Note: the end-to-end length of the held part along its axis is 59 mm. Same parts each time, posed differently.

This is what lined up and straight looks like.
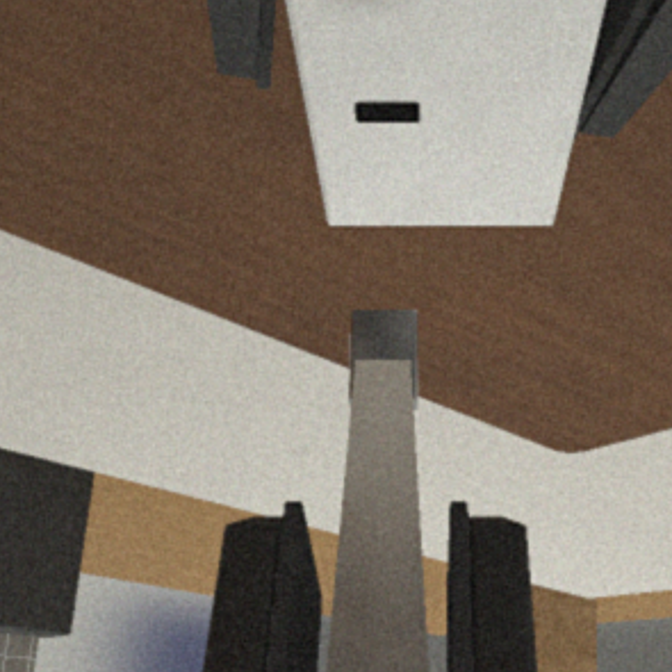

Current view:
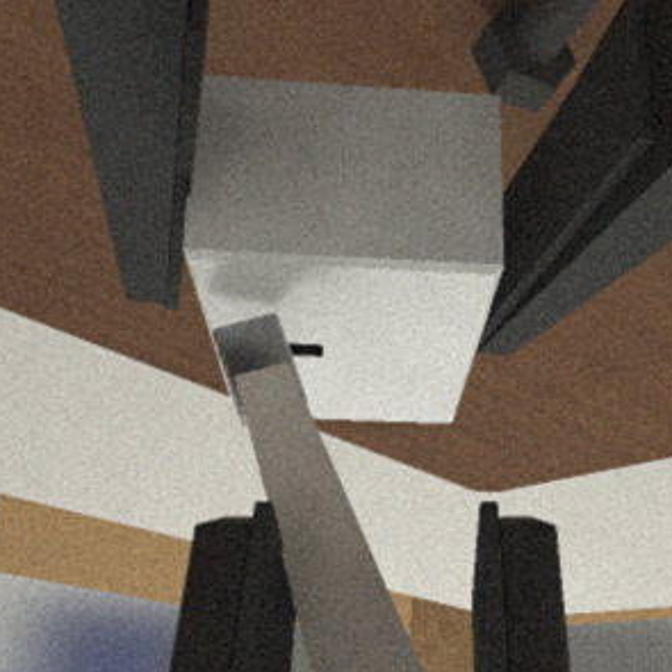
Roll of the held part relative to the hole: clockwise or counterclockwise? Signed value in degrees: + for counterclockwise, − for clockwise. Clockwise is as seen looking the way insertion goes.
-1.5
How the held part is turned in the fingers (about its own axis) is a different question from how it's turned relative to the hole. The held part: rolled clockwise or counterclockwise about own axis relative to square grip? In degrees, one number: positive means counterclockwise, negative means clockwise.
-7.1
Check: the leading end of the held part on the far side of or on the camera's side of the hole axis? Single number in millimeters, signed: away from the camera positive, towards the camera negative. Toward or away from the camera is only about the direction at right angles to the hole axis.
-8.2
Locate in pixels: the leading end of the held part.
(245, 327)
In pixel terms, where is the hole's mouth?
(292, 349)

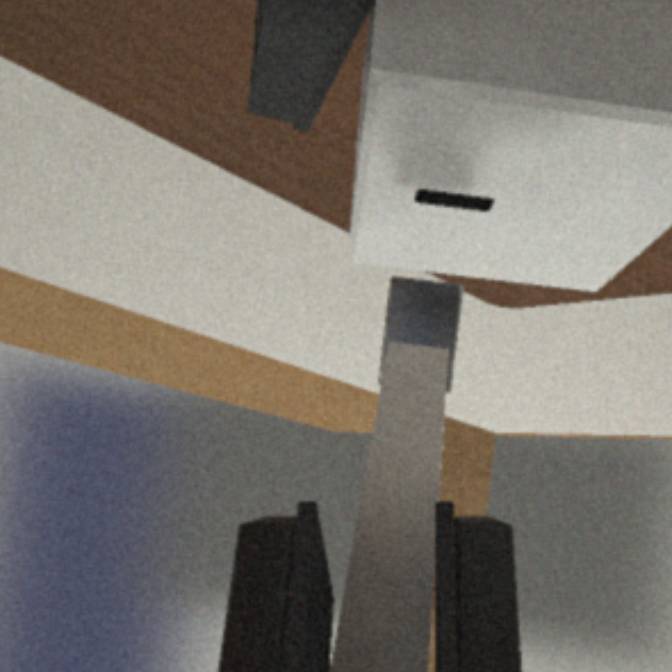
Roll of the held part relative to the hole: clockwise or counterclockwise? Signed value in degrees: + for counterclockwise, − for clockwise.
8.0
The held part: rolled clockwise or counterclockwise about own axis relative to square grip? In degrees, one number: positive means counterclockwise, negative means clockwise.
1.2
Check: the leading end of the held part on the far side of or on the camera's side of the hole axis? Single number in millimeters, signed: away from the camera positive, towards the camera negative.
0.9
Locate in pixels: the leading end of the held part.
(427, 282)
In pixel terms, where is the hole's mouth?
(454, 200)

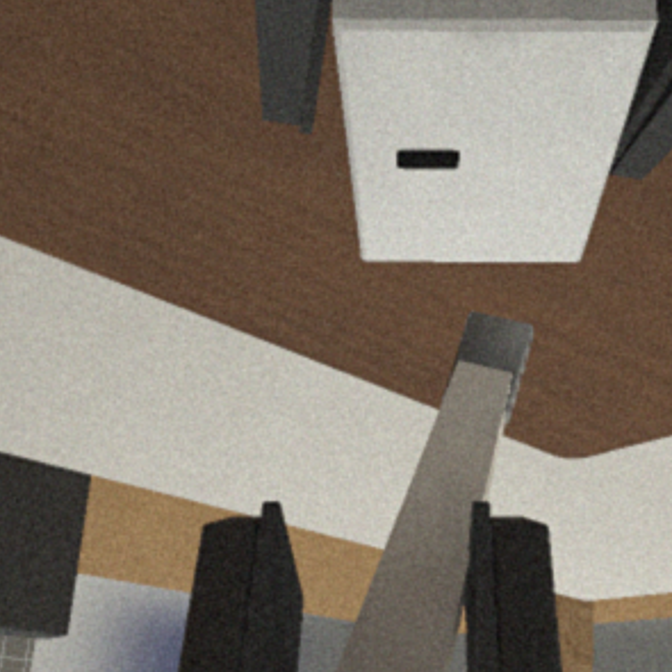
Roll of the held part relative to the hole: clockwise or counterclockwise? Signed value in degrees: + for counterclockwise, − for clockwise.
4.8
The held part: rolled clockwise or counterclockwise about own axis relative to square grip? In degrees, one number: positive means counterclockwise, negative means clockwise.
4.6
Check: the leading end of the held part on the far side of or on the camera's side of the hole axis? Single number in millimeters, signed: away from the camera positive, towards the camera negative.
-3.3
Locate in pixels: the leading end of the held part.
(501, 324)
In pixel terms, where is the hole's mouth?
(427, 159)

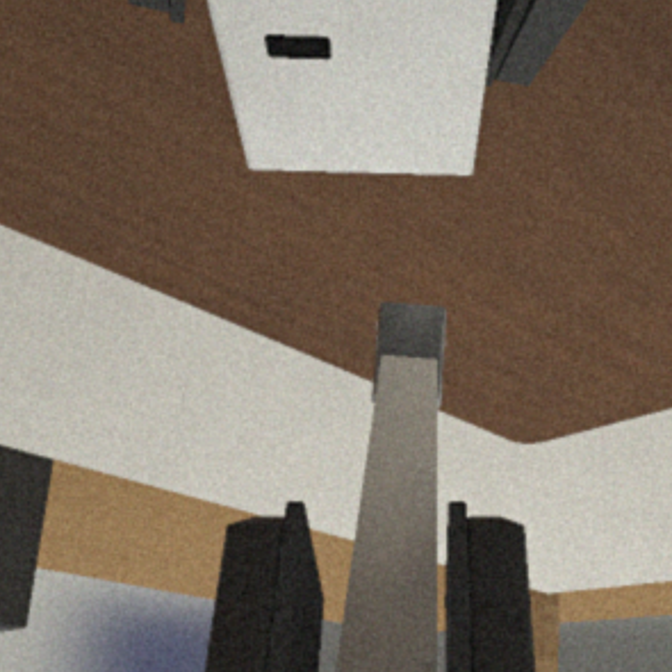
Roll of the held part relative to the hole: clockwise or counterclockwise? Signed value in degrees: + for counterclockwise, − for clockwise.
-1.3
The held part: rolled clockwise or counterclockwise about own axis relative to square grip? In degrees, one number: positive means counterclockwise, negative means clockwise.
-3.5
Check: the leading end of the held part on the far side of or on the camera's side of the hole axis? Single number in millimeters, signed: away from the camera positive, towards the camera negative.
-1.1
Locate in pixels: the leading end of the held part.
(412, 310)
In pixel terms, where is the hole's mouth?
(298, 47)
